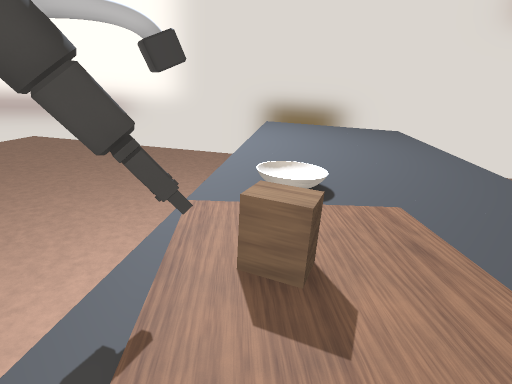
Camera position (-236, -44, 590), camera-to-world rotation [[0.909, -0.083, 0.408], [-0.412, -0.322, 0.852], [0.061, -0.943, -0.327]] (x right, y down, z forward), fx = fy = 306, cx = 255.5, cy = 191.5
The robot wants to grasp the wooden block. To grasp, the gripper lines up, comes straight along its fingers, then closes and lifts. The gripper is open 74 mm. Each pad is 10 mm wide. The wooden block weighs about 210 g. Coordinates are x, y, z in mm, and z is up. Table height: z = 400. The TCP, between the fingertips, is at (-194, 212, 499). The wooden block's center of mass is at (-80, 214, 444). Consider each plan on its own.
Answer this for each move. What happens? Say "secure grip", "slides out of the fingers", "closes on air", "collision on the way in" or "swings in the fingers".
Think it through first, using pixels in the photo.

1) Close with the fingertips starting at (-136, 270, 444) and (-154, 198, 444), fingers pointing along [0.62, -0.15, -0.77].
Open fingertips: (214, 215) and (219, 247)
Their height above the table: 44 mm
Way in: clear.
Between the pads: nothing. They close 24 mm to the side of it.
Answer: closes on air

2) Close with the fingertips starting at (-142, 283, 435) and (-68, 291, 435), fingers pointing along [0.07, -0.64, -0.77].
Open fingertips: (207, 219) and (259, 210)
Their height above the table: 35 mm
Way in: clear.
Between the pads: nothing. They close 34 mm to the side of it.
Answer: closes on air

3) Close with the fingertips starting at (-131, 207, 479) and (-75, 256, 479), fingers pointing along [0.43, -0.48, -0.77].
Open fingertips: (240, 207) and (269, 187)
Their height above the table: 79 mm
Way in: clear.
The fingers overlap it by 12 mm from their tips.
Width at the pads: 55 mm
Once gripped, the pads press on it head-on.
Weight: about 210 g
Center of mass: (280, 230)
The pads can hold that.
Answer: secure grip

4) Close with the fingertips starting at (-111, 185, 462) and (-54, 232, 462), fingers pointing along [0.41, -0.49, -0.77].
Open fingertips: (267, 231) and (293, 206)
Their height above the table: 62 mm
Way in: clear.
The fingers overlap it by 37 mm from their tips.
Width at the pads: 55 mm
Once gripped, the pads press on it head-on.
Weight: about 210 g
Center of mass: (280, 230)
The pads can hold that.
Answer: secure grip

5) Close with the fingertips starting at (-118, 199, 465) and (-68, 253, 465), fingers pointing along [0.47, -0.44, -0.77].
Open fingertips: (254, 222) and (274, 198)
Their height above the table: 65 mm
Way in: clear.
The fingers overlap it by 30 mm from their tips.
Width at the pads: 55 mm
Once gripped, the pads press on it head-on.
Weight: about 210 g
Center of mass: (280, 230)
The pads can hold that.
Answer: secure grip

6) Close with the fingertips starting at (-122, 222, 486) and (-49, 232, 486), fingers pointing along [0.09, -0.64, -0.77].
Open fingertips: (243, 195) and (300, 186)
Their height above the table: 86 mm
Way in: a finger hits the wooden block at (241, 192).
Answer: collision on the way in
